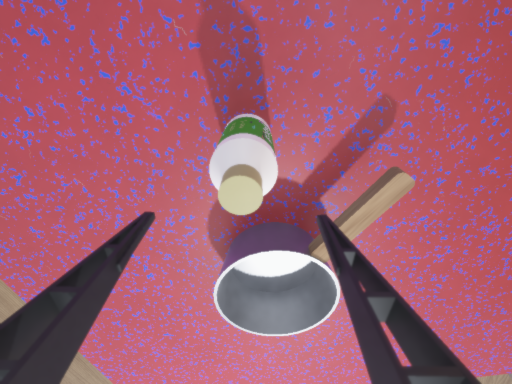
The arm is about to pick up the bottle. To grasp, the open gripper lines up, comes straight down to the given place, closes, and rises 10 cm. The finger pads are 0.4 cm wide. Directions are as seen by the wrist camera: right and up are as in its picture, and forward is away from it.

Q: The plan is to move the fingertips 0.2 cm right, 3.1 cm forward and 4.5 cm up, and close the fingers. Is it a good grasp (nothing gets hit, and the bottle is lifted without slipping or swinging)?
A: No.

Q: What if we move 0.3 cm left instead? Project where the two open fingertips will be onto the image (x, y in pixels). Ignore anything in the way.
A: (149, 214) and (310, 217)

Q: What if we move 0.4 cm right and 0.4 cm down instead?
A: (162, 221) and (323, 224)
